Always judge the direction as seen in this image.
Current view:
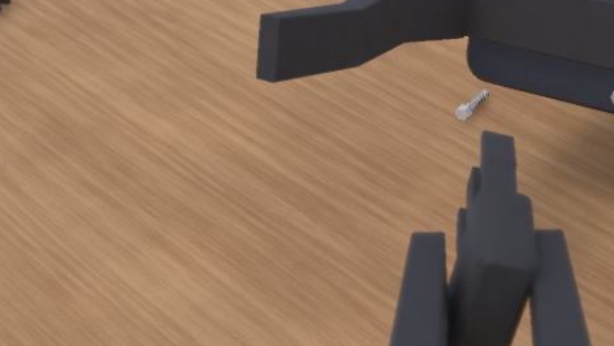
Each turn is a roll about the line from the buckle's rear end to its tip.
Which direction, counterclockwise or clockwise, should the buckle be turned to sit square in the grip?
Counterclockwise

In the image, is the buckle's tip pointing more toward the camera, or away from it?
Away
